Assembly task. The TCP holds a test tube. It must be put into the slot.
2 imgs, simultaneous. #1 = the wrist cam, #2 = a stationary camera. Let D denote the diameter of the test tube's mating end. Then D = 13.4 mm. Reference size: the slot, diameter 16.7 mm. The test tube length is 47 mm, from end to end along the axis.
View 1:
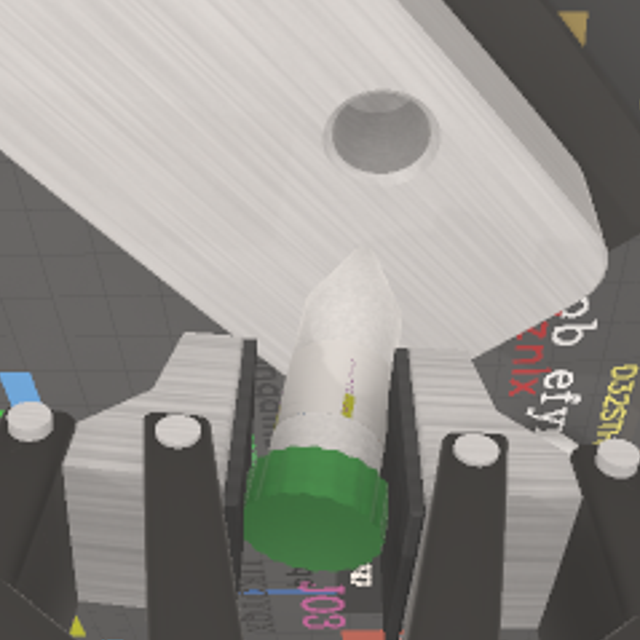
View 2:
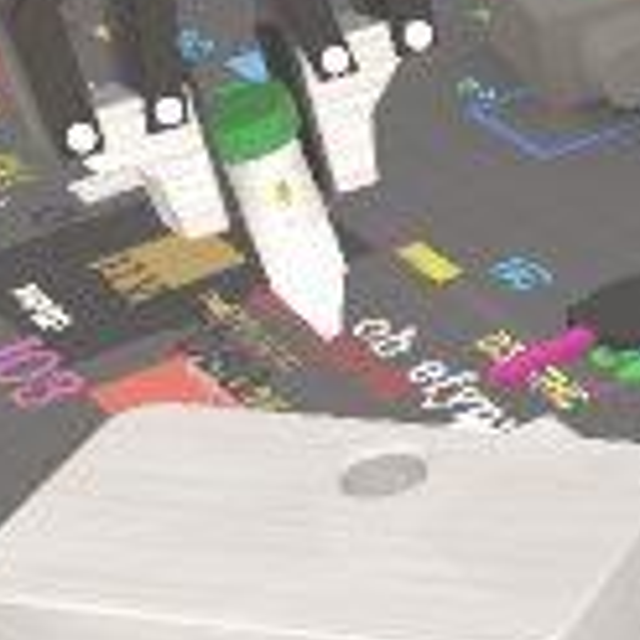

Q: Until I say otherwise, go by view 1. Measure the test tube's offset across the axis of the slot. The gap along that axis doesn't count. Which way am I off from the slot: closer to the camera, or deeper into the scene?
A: Closer to the camera.
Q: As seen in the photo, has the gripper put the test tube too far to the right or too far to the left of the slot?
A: It has put it too far to the left.
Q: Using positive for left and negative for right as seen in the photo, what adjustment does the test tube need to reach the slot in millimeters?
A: -3.6 mm
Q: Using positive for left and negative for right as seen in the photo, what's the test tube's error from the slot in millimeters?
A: +3.6 mm
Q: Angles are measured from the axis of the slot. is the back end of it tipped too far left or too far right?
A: left
